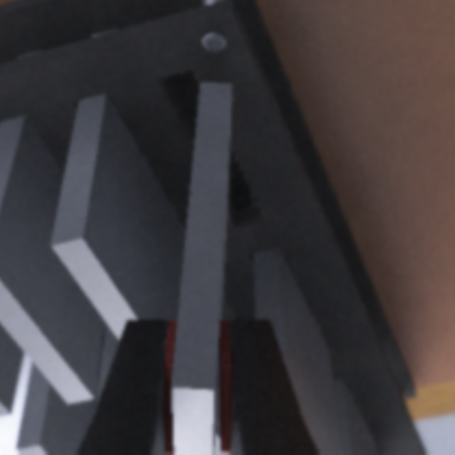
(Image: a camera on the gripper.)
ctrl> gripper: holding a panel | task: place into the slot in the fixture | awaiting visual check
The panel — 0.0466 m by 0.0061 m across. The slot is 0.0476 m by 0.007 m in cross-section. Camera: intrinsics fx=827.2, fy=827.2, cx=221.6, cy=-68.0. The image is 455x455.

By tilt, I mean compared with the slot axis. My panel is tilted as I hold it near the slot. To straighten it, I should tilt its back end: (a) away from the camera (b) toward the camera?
b
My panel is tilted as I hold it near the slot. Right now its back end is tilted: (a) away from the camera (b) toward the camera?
a
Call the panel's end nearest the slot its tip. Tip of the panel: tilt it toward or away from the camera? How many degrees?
Away, 5°
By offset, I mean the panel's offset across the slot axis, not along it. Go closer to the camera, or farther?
Farther.
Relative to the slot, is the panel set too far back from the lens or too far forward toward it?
Too far forward toward the lens, 3 mm.
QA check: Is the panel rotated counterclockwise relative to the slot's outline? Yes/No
No
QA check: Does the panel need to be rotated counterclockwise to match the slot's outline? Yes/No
Yes
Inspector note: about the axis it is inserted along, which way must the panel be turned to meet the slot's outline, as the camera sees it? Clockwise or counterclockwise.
counterclockwise
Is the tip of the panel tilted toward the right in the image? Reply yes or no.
yes
